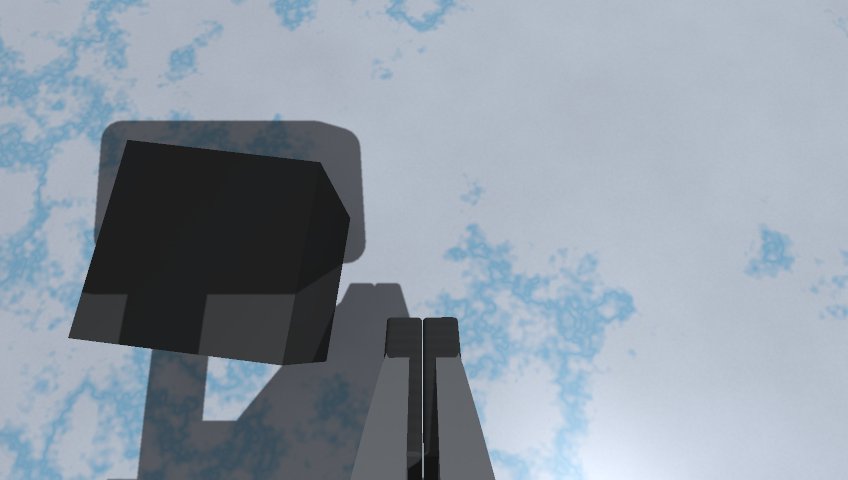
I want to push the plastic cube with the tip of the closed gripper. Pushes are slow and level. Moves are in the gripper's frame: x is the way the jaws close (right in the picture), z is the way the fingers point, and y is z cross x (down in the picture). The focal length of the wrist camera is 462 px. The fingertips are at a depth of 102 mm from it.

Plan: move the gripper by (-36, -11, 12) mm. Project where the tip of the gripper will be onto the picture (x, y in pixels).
(266, 276)

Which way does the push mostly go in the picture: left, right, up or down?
left

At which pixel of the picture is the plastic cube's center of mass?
(239, 265)

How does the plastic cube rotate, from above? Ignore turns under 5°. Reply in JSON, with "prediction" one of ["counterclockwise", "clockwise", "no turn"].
{"prediction": "no turn"}

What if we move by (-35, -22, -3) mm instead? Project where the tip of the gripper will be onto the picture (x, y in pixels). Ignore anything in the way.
(237, 281)

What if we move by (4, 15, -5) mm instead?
(440, 409)
